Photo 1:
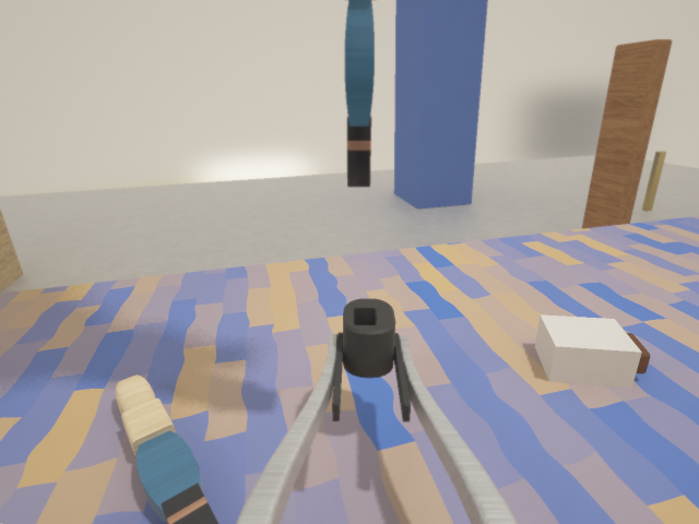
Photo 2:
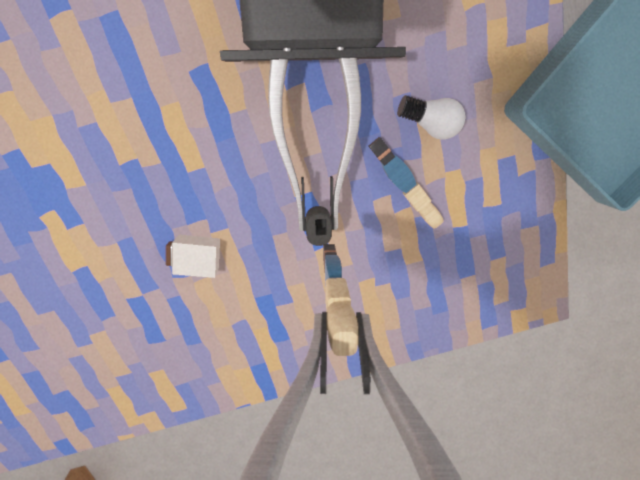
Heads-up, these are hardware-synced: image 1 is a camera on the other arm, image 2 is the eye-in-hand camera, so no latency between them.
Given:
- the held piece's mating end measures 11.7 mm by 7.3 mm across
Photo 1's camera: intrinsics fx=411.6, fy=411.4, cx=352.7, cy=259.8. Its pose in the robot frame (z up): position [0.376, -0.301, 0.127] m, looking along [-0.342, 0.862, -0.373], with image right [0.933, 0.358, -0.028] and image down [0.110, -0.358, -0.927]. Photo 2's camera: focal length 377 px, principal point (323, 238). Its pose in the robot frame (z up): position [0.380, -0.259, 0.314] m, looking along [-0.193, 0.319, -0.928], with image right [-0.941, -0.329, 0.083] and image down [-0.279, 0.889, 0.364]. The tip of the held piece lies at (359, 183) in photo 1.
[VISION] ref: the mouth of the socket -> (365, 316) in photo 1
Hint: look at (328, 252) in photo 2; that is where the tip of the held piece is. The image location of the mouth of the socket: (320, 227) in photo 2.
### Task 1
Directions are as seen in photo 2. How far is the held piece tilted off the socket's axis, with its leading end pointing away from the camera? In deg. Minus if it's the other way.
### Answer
1
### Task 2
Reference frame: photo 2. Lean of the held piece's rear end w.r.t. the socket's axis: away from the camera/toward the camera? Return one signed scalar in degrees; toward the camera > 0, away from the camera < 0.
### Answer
1
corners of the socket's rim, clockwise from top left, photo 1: (353, 307), (375, 308), (377, 325), (353, 325)
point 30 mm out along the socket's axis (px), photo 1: (366, 239)
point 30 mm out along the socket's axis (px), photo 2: (322, 242)
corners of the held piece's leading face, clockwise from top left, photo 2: (323, 244), (334, 243), (334, 260), (323, 260)
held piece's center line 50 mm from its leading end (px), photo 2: (335, 290)
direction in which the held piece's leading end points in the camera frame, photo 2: [-0.05, -0.34, 0.94]
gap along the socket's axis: 49.7 mm
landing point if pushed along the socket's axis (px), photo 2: (324, 225)
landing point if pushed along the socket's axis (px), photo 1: (357, 317)
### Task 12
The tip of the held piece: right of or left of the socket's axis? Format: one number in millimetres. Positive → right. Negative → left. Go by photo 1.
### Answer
-2.8
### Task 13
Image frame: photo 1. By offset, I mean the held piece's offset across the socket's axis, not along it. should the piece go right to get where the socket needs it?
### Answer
yes
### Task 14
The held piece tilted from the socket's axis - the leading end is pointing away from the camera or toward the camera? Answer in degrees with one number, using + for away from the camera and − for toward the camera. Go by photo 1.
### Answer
1
